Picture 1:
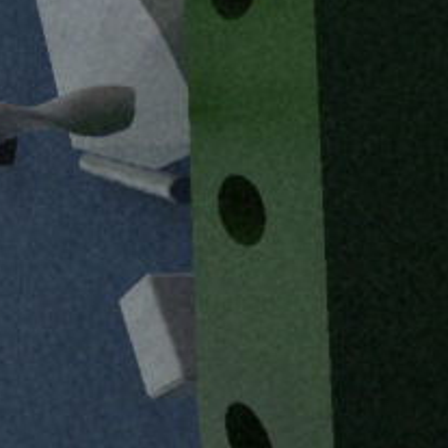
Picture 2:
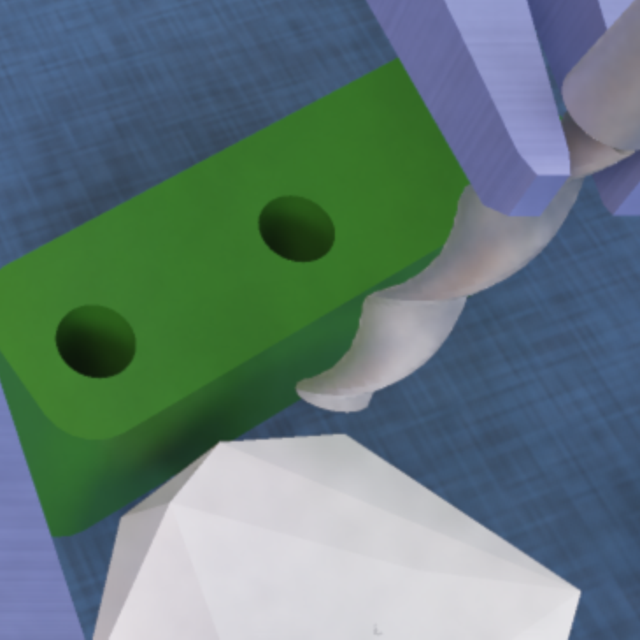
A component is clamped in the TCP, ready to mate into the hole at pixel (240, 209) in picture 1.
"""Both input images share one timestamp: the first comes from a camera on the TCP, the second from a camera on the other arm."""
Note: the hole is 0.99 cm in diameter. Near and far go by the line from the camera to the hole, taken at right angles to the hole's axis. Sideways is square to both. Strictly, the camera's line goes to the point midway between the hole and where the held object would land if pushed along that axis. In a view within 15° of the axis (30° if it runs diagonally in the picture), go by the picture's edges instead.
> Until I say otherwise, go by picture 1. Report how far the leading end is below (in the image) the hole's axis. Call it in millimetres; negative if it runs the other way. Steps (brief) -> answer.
Leading end at [129, 107], hole at [240, 209]
Gap along the axis ≈ 4.6 mm
Pushed straight in, it lands at [155, 107]
Its miss has a component of 101.2 px up in the image
Scale that way ≈ 6.4 px/mm
Offset = 101.2 / 6.4 = 15.8 mm
So: -15.8
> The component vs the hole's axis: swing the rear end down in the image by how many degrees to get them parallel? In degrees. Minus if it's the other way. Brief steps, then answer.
Leading end at [129, 107]
20 mm back along its center line: [15, 121]
If it were straight, that would be at [16, 107]
The difference has a component of 12.8 px down in the image
At about 5.63 px/mm, that's 12.8 / 5.63 = 2.3 mm
Its rear end leans asin(2.3 / 20) = 7° that way, so its leading end points up in the image
So: -7
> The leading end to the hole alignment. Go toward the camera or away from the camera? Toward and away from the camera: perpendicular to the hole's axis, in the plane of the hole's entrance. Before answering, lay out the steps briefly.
Picture 1: leading end at [129, 107], hole at [240, 209]
Picture 2: leading end at [332, 394], hole at [296, 228]
Let g be the gap along the axis, d the offset away from picture 1's camera, and s the offset downward in picture 1
s ≈ -15.8 mm
In picture 1 it looks 13.8 mm out along the axis: 0.83 g + 0.55 d + 0.05 s = 13.8
In picture 2 it looks 12.0 mm across the axis (right is positive): 0.92 d + 0.38 s = 12.0
Solving: g = 4.6 mm, d = 19.6 mm
So: toward
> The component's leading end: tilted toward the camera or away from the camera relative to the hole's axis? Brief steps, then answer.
If it were straight, the component would be seen about 63° from end-on
It's seen about 68° from end-on
Its rear end leans 68 - 63 = 5° away from the camera, so its leading end points toward the camera
So: toward
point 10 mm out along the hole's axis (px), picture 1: [169, 209]
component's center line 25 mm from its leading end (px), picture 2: [429, 294]
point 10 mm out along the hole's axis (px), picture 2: [317, 187]
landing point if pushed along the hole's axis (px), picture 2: [321, 410]
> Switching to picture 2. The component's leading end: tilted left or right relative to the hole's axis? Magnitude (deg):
7 degrees left
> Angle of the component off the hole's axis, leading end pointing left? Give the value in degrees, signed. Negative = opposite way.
7
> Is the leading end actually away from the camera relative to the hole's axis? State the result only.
no
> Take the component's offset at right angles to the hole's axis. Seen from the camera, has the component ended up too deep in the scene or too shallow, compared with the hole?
Too shallow
